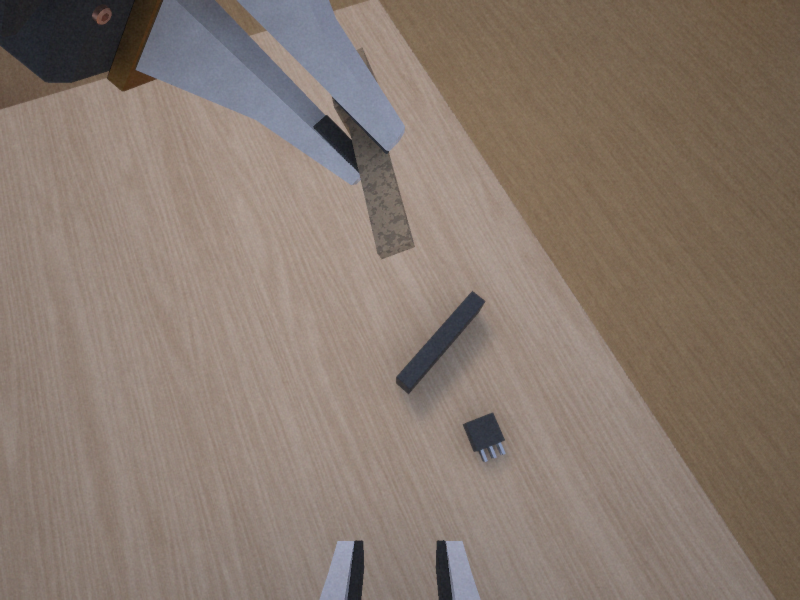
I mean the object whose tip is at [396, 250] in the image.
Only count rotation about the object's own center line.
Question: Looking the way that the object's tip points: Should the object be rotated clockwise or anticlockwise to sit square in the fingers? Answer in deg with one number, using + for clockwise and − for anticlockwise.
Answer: +28
